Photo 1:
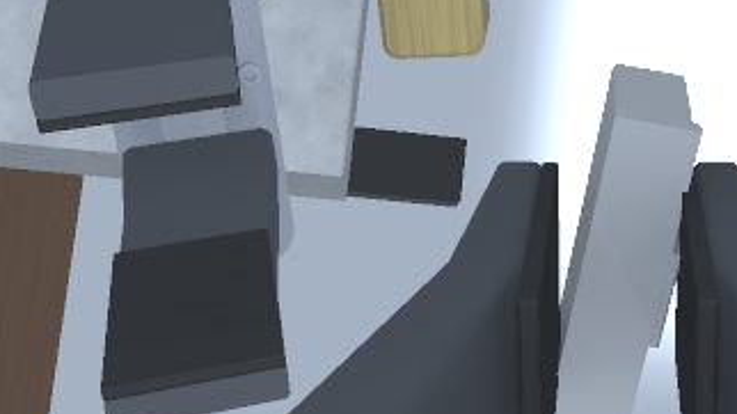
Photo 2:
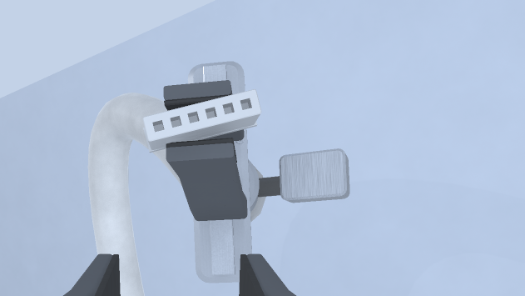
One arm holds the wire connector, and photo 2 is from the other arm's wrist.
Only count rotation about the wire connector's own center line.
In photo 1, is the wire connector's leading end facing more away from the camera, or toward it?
away
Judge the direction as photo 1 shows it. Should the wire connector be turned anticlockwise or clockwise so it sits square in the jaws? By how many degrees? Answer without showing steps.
anticlockwise, 12°
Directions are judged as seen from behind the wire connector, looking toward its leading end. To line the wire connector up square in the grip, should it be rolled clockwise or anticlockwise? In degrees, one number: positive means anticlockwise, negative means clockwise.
12
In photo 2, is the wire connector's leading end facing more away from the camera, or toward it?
toward
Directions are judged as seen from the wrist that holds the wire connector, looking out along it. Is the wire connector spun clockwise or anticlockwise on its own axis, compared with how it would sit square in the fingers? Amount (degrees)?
clockwise, 12°
